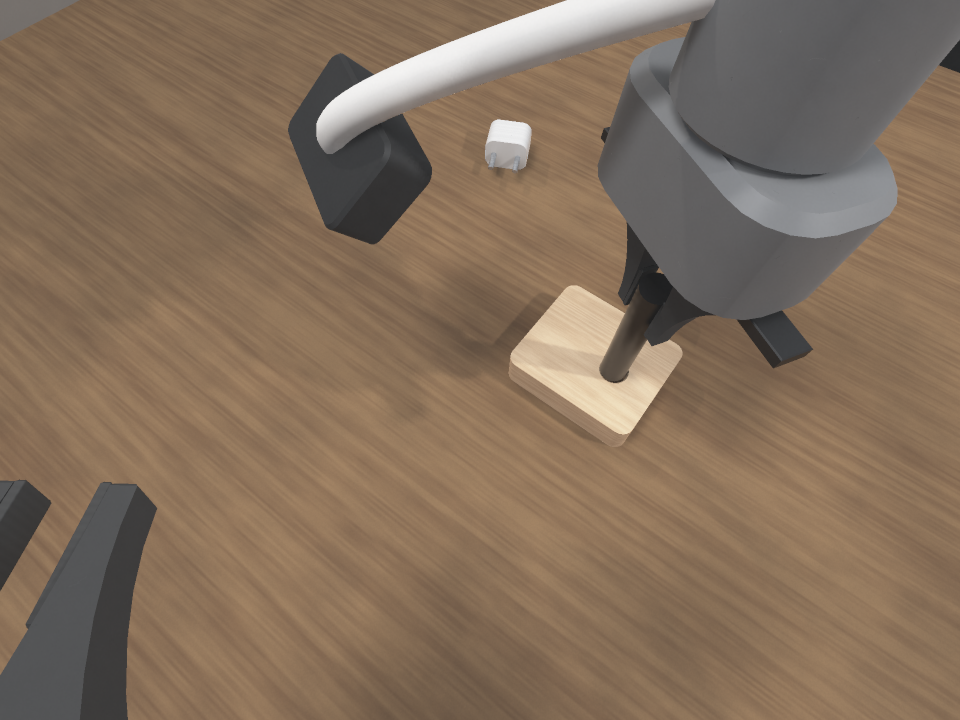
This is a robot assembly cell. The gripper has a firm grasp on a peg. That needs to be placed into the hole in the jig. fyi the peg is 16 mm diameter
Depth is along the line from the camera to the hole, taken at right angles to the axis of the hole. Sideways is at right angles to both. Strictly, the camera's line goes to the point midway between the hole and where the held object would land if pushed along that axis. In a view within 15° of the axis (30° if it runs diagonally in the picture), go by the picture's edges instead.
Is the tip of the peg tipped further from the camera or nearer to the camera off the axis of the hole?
further
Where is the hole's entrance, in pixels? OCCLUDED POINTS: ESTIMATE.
(613, 370)
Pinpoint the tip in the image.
(613, 368)
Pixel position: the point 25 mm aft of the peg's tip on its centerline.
(621, 353)
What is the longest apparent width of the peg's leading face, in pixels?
27
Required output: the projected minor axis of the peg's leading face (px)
24
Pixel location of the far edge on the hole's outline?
(618, 359)
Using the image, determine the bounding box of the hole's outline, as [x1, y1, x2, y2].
[600, 358, 627, 382]
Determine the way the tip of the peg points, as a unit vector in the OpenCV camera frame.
[0.03, 0.37, 0.93]
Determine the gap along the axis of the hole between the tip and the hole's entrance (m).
0.0020
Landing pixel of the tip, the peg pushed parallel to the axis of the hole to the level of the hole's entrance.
(612, 370)
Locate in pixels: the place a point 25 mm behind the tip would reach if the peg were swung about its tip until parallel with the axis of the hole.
(622, 348)
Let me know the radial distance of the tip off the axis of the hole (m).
0.0009
